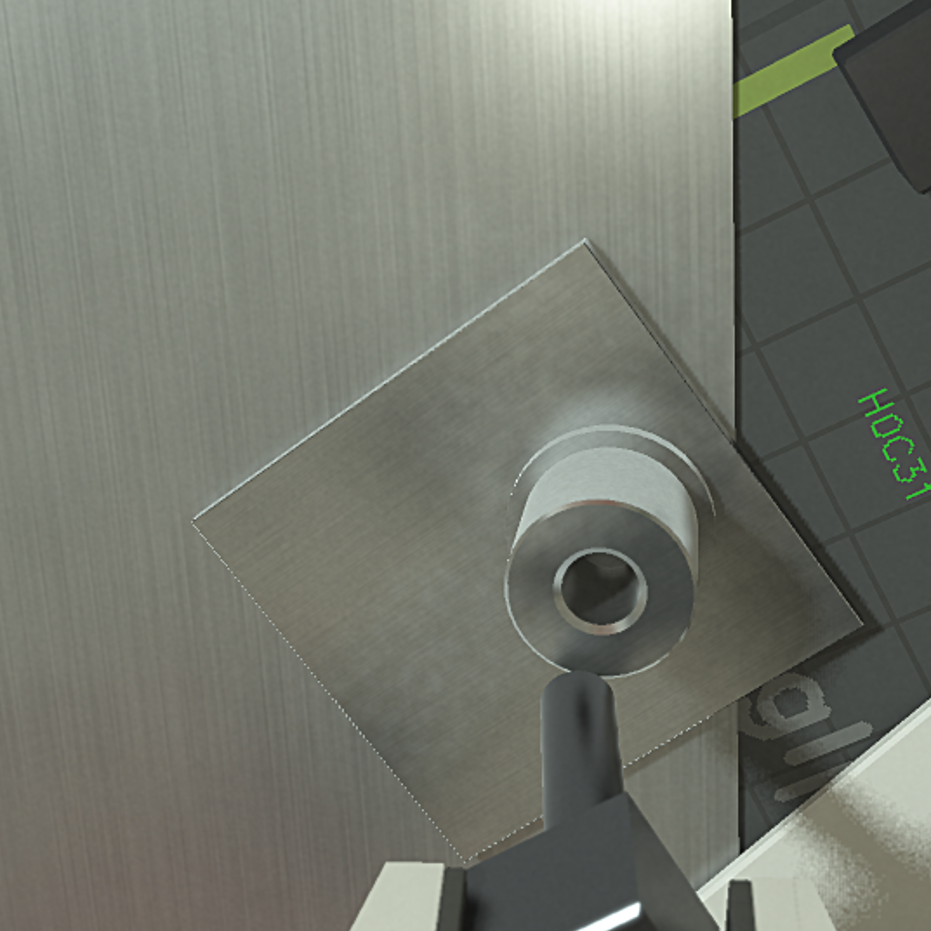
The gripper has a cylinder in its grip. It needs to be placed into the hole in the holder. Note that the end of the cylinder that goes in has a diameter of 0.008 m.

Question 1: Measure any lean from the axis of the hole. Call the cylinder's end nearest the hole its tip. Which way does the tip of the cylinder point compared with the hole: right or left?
Left
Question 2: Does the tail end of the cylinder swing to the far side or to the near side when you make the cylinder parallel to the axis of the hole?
near side
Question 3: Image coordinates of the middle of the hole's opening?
(600, 591)
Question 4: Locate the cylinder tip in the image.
(577, 703)
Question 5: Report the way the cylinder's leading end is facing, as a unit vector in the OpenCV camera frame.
[0.02, -0.37, 0.93]
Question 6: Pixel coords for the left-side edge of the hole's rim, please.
(560, 585)
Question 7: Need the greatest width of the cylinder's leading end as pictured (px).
75 px
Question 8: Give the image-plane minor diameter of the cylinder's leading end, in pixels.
64 px
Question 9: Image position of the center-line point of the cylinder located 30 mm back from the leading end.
(589, 885)
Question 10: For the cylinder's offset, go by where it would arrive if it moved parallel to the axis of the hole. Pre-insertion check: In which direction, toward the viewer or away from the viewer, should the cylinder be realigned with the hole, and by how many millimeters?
Toward the viewer, 12.3 mm
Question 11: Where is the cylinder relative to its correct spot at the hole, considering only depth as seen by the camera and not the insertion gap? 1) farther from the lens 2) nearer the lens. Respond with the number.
1
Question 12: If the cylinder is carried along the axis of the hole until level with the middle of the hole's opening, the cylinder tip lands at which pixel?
(578, 695)
